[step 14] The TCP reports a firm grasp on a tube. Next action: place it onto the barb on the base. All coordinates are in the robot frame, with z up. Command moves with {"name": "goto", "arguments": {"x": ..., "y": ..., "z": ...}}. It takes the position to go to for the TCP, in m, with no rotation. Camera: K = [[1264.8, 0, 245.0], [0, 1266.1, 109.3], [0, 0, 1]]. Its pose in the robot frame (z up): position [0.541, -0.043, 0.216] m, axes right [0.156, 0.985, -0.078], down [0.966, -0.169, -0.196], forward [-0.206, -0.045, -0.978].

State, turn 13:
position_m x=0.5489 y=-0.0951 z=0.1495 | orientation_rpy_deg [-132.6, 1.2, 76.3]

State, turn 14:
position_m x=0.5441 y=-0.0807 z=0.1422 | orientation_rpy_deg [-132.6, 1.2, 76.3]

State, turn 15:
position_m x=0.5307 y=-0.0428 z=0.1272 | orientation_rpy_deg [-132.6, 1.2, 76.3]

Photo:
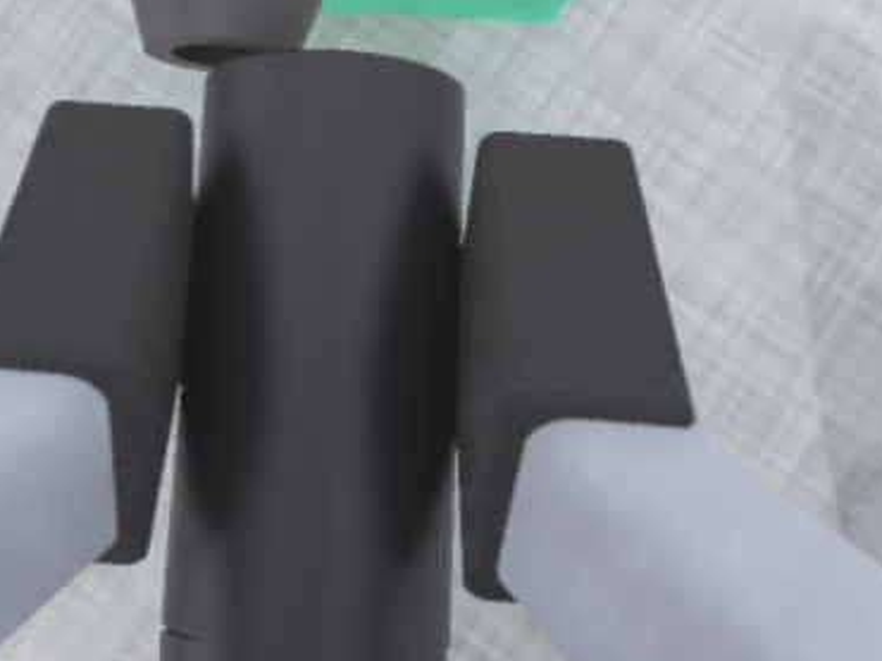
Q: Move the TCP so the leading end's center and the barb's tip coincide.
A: {"name": "goto", "arguments": {"x": 0.5269, "y": -0.0507, "z": 0.1271}}
